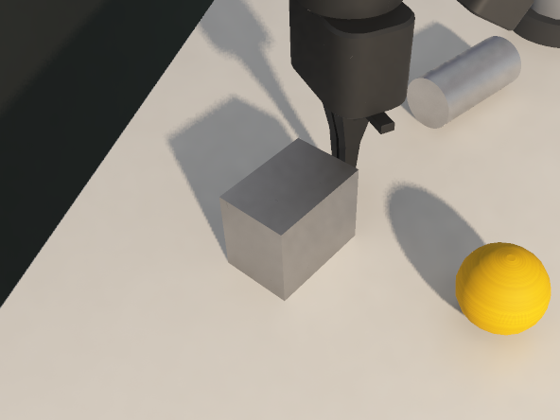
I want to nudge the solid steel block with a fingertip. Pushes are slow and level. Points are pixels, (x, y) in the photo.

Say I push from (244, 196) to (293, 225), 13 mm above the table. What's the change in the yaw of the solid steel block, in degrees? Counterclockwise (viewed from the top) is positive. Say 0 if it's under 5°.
-25
